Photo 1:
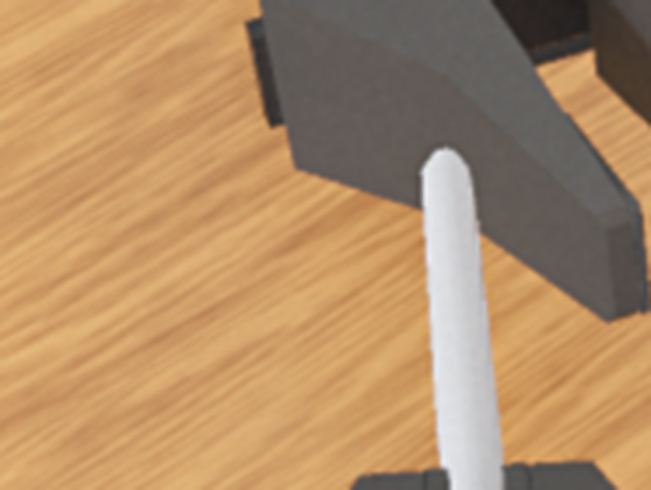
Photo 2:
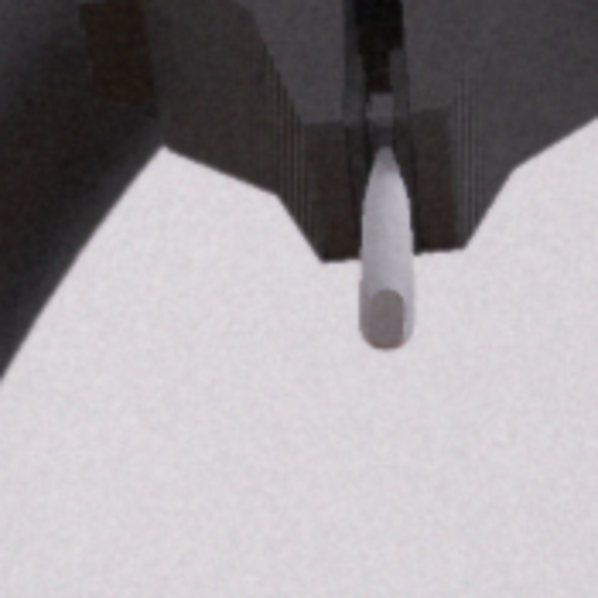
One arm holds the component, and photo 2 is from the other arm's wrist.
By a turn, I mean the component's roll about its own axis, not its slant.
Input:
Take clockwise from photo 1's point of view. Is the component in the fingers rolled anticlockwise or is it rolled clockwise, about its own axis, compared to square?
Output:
anticlockwise
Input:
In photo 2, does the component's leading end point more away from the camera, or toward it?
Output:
toward
